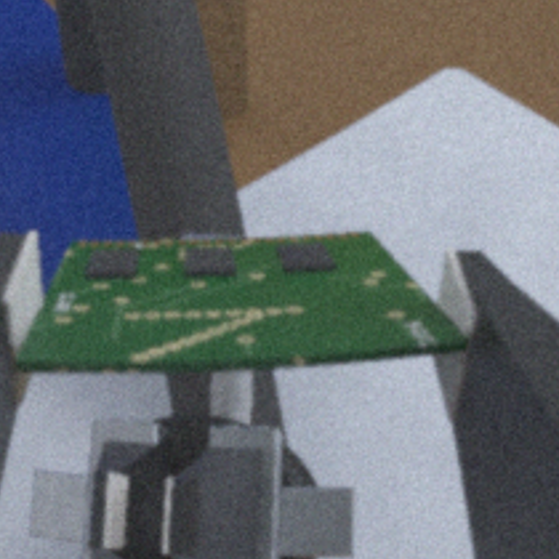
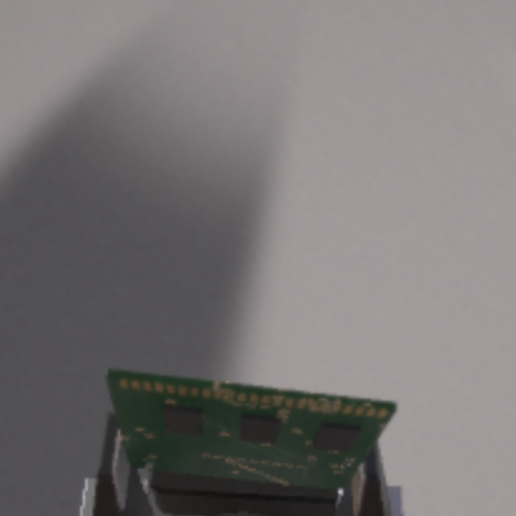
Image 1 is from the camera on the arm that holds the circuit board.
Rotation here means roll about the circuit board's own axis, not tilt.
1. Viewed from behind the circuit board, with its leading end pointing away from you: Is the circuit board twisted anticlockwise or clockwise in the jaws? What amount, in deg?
anticlockwise, 4 deg
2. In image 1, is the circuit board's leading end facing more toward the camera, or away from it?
away
